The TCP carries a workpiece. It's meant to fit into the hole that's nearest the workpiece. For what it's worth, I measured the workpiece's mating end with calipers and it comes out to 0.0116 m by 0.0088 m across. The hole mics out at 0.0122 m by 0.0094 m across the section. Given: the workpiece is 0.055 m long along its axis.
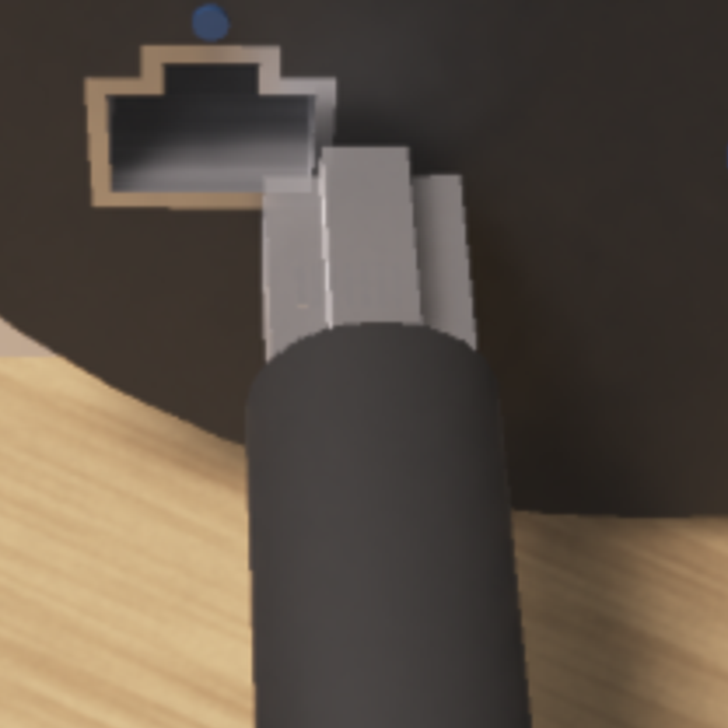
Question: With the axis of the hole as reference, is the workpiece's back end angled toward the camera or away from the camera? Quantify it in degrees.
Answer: 0 degrees
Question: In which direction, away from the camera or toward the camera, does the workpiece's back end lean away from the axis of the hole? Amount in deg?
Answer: 0 degrees
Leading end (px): [358, 216]
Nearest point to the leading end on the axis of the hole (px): [211, 166]
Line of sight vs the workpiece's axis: 43 degrees
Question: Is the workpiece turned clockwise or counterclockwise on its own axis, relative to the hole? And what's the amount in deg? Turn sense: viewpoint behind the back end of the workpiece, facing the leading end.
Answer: 0 degrees
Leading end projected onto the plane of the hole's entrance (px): [357, 195]
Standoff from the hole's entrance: 1.8 mm
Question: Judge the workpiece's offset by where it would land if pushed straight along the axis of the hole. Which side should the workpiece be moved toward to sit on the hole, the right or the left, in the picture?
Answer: left
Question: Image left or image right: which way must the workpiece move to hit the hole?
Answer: Image left
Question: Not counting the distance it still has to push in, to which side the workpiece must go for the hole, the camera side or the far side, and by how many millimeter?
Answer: To the camera side, 4.3 mm.
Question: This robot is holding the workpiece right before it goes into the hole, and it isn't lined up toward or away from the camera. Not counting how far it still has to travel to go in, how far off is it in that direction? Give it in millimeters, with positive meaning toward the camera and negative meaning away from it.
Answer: -4.3 mm
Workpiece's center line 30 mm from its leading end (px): [384, 618]
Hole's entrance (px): [211, 144]
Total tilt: 1 degree
